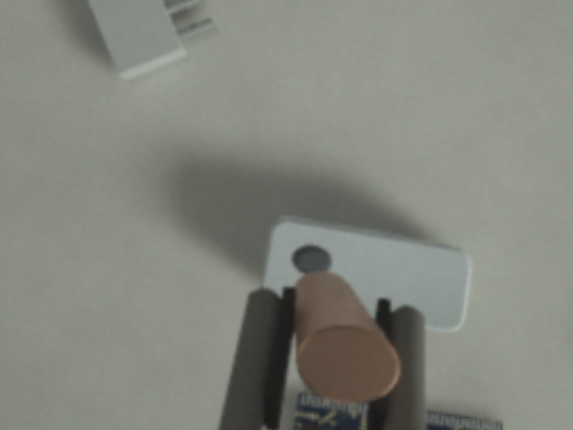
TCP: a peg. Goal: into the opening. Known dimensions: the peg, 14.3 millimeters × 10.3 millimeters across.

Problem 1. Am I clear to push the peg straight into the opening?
Not yet. Turn the peg 3° clockwise, as seen from its rear end. Then push it straight in.
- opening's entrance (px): (311, 260)
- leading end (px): (323, 293)
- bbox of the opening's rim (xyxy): [291, 244, 331, 275]
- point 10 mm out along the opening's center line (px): (312, 262)
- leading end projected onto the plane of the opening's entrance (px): (311, 259)
